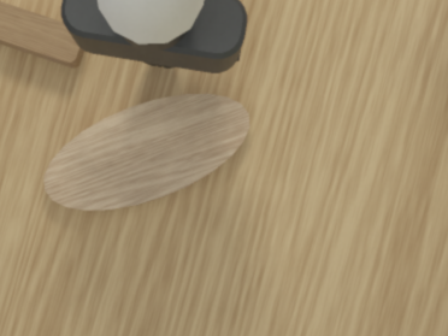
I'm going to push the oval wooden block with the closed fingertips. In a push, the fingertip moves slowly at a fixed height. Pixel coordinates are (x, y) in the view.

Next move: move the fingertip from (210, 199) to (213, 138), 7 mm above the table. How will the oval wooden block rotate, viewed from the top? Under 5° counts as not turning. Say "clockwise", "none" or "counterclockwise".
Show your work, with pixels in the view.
In the view, it goes mostly up.
The center of mass is at (147, 152).
The push's line passes right of the center of mass.
Pushing up, right of the center of mass, turns it counterclockwise.
Answer: counterclockwise
